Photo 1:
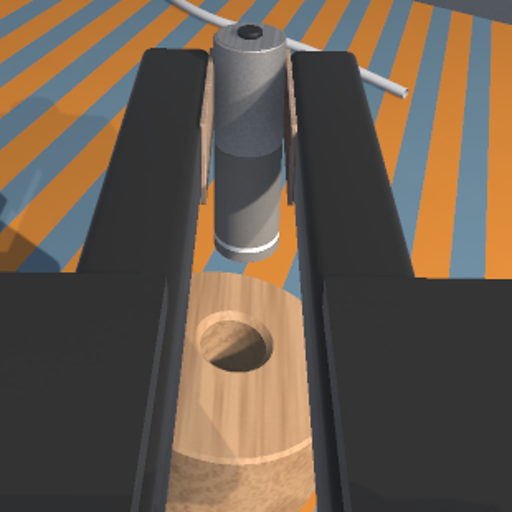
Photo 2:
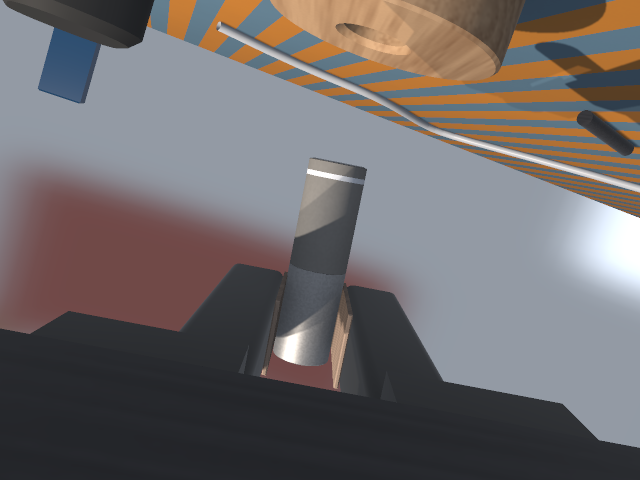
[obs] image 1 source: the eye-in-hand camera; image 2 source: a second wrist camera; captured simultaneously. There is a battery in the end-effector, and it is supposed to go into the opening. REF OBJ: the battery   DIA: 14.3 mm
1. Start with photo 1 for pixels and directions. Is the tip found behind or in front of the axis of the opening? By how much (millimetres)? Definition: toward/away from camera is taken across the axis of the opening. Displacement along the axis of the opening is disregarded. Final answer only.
1.4 mm in front
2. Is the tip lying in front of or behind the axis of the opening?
In front
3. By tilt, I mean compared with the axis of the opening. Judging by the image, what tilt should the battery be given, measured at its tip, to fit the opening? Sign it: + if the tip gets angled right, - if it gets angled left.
-8°
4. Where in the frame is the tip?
[246, 242]
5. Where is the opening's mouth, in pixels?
[234, 340]
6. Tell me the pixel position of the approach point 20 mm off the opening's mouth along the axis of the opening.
[246, 275]
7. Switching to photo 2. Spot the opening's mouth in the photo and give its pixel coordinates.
[373, 39]
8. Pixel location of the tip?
[338, 162]
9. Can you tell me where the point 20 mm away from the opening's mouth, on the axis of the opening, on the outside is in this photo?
[345, 120]
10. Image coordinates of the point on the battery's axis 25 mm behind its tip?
[319, 261]
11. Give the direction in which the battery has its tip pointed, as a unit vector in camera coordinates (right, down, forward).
[0.19, -0.97, -0.13]
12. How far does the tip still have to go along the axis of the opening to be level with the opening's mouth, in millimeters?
30.2 mm
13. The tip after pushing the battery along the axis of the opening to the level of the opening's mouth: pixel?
[380, 41]
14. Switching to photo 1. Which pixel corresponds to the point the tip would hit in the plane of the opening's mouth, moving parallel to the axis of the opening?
[227, 343]
